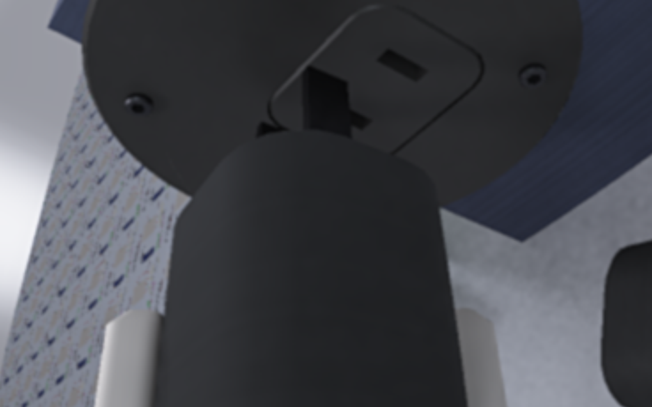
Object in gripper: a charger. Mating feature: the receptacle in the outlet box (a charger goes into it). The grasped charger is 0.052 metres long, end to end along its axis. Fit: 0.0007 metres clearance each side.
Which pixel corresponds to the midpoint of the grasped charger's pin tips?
[300, 103]

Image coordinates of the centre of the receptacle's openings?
[374, 91]

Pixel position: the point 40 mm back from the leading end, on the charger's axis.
[304, 372]

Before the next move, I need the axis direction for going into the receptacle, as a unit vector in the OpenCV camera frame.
[0.01, -0.68, 0.74]

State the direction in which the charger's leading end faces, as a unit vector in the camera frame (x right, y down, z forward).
[0.00, -0.67, 0.74]

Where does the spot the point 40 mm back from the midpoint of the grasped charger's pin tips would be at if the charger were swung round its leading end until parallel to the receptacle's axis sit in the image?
[299, 374]

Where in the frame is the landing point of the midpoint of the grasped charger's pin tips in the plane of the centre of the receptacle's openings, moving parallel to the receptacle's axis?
[300, 83]

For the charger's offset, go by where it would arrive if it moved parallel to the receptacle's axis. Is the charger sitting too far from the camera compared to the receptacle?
No

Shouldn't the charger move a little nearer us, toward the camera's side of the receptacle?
No

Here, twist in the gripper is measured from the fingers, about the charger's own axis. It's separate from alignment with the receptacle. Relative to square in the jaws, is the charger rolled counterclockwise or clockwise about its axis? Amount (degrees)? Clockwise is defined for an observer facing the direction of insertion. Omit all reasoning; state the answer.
Clockwise, 29.9 deg

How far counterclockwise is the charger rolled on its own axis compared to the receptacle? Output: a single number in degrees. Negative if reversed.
4.4

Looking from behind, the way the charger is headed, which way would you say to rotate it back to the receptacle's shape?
Clockwise.

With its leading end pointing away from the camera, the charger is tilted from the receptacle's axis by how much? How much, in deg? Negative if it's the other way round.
0.6

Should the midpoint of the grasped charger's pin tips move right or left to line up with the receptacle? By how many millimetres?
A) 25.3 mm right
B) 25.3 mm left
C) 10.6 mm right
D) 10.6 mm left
C

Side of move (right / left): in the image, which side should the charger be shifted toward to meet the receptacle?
Right

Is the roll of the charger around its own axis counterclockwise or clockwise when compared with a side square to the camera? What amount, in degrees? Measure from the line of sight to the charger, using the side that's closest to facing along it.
Clockwise, 31.2 deg

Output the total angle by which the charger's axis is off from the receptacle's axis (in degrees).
1.0 deg
